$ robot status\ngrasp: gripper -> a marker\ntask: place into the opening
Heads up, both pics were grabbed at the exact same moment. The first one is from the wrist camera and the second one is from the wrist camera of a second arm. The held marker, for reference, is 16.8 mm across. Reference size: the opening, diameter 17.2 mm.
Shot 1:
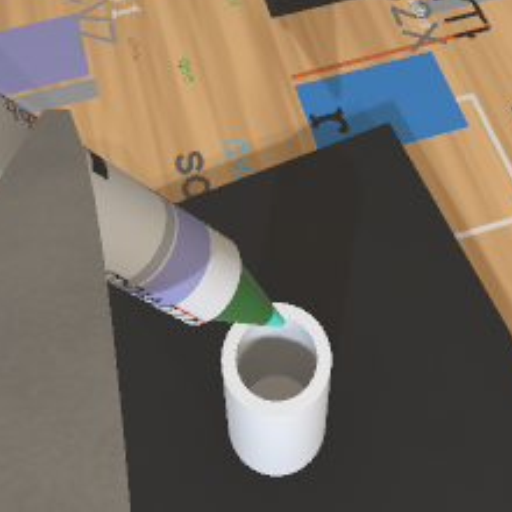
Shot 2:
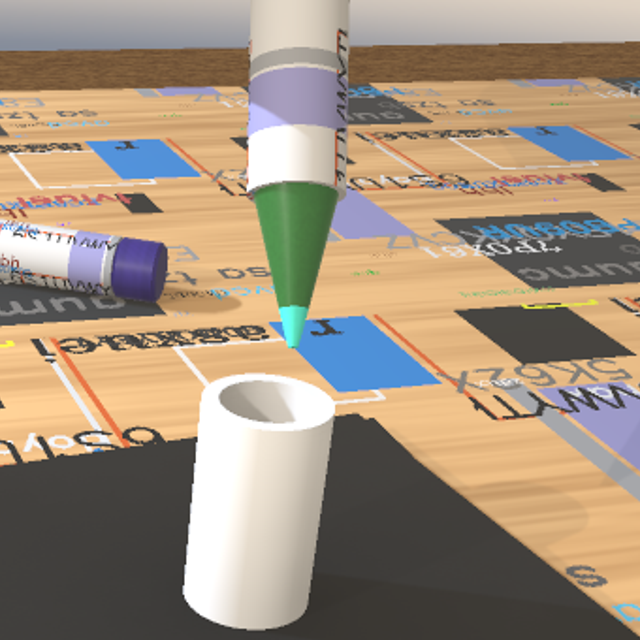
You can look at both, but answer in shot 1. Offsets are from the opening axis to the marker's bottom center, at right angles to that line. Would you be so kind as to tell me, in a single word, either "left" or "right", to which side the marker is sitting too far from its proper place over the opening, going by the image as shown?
right
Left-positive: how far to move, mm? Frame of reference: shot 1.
1.0 mm
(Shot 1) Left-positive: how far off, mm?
-1.0 mm
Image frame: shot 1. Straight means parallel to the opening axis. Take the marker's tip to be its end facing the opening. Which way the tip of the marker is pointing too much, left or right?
It points too much to the right.
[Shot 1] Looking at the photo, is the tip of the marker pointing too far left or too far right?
It's pointing too far right.
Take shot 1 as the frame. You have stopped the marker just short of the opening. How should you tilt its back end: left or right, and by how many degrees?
Right, 34°
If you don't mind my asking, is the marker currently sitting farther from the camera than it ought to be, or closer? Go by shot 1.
farther
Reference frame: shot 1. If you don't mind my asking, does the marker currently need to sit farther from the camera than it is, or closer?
closer
